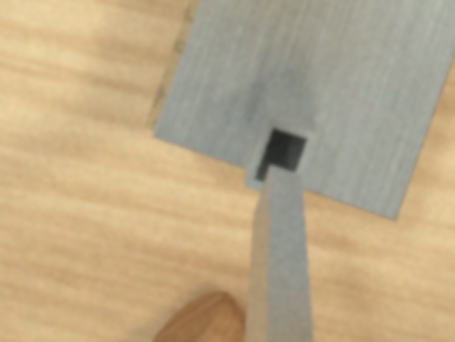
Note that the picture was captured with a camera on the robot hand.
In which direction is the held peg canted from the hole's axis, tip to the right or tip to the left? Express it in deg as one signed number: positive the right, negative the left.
0

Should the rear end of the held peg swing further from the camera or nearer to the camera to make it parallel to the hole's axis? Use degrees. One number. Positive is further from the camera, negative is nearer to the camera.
0

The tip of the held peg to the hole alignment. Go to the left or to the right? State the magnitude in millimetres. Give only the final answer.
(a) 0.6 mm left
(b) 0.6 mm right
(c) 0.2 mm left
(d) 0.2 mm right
b

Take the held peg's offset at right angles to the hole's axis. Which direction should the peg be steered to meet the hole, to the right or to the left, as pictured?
It should be steered to the right.

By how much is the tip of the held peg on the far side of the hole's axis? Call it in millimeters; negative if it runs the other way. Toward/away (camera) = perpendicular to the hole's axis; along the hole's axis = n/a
-0.5
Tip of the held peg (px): (277, 195)
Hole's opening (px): (280, 160)
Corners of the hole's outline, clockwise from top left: (272, 127), (307, 139), (288, 192), (254, 180)
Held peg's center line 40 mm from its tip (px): (277, 328)
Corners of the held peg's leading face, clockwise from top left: (270, 164), (302, 174), (284, 226), (252, 215)
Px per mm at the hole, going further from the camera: 5.2
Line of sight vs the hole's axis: 21 degrees
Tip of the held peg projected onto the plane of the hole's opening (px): (277, 157)
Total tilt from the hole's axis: 0 degrees
